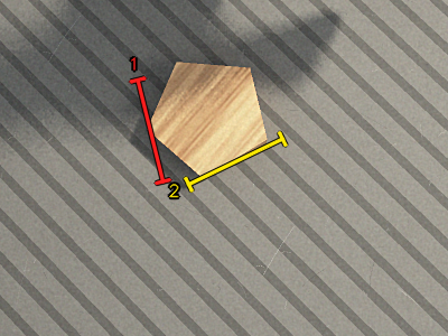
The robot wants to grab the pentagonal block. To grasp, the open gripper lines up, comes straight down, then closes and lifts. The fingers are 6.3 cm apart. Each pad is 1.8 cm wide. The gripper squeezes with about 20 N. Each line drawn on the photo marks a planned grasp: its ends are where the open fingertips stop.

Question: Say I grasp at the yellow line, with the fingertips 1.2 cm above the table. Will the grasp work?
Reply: Yes
